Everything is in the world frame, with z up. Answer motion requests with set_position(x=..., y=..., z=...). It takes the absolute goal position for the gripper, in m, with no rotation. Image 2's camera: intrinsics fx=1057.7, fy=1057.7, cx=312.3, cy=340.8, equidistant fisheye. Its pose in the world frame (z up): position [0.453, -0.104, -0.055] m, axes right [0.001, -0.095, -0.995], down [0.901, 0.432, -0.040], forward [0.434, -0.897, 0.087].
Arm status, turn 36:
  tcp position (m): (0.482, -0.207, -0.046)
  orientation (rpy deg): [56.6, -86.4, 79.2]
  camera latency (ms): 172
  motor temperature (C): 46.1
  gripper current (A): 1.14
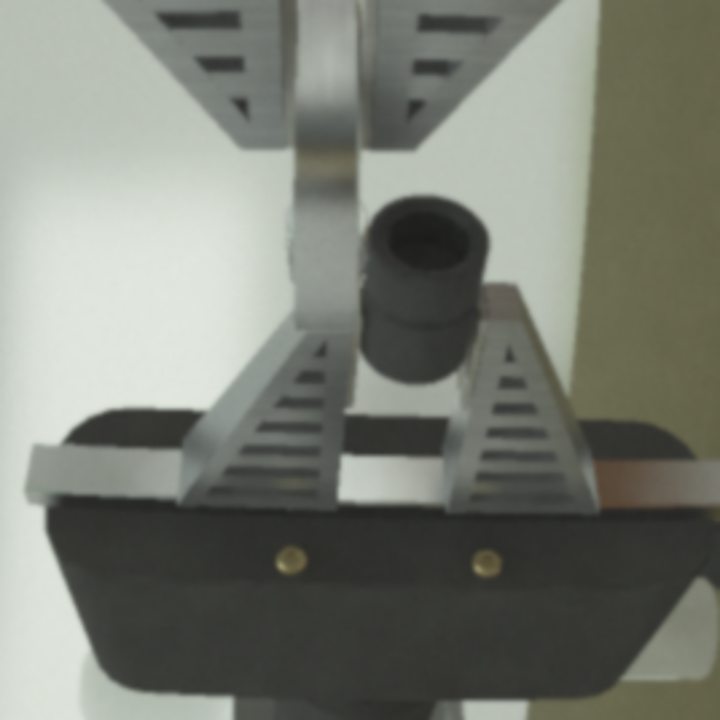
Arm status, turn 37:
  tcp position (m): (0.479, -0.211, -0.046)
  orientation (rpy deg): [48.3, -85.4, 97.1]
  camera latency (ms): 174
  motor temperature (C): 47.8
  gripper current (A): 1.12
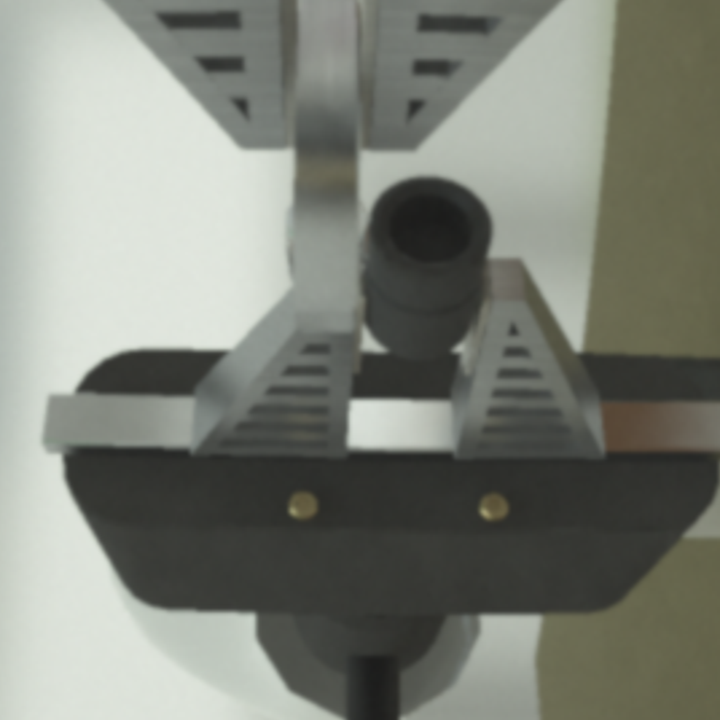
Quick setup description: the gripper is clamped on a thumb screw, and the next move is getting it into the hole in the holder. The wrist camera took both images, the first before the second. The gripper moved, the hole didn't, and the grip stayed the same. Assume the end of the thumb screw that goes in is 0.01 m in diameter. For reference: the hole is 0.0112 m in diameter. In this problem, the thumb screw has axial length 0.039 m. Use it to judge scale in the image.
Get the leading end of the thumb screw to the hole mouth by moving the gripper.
set_position(x=0.475, y=-0.218, z=-0.059)
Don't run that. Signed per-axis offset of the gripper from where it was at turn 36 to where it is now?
(-0.003, -0.004, 0.000)
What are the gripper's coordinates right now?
(0.479, -0.211, -0.046)
